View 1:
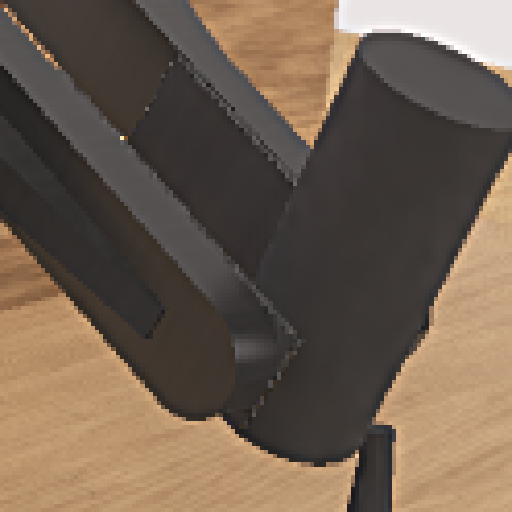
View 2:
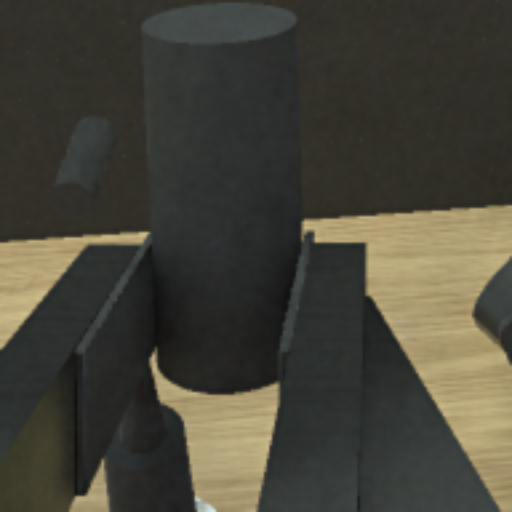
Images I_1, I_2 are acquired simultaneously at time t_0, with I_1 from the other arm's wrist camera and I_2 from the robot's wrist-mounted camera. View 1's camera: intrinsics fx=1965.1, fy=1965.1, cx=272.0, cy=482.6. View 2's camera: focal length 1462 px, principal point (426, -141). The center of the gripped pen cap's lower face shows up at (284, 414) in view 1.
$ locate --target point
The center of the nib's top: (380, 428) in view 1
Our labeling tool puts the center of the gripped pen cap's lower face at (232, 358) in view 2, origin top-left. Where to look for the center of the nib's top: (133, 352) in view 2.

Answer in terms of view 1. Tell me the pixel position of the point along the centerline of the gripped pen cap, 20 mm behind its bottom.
(386, 199)
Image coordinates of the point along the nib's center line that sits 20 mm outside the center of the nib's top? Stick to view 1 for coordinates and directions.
(414, 186)
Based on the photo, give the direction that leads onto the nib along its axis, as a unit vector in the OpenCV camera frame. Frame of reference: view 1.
[-0.11, 0.92, 0.38]
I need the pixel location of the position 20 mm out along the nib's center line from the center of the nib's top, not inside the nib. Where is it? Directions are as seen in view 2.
(111, 179)
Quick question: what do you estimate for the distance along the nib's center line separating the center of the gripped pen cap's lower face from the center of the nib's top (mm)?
2.2
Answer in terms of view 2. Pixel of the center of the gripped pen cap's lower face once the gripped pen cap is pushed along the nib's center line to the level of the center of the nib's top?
(233, 376)
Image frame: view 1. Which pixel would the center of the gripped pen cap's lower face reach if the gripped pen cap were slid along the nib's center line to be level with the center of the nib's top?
(280, 441)
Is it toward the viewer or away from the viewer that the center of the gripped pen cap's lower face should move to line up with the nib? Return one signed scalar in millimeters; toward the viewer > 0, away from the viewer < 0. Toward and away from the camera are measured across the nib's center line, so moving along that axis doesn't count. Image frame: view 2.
-4.6
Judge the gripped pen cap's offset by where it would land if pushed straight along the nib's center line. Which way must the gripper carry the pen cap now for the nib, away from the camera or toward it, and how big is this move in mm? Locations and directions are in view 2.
Away from the camera, 4.6 mm.
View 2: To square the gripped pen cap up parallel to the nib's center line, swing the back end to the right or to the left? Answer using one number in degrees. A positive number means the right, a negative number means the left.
-3.3
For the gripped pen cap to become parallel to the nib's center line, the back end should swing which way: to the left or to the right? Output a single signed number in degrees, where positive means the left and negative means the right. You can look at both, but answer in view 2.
+3.3
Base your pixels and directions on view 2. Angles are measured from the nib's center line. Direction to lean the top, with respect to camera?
Toward the camera.
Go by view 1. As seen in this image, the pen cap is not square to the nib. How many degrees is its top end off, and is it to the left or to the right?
16.2 degrees, to the right
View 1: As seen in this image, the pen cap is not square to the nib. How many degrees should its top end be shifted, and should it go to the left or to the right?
16.2 degrees, to the left
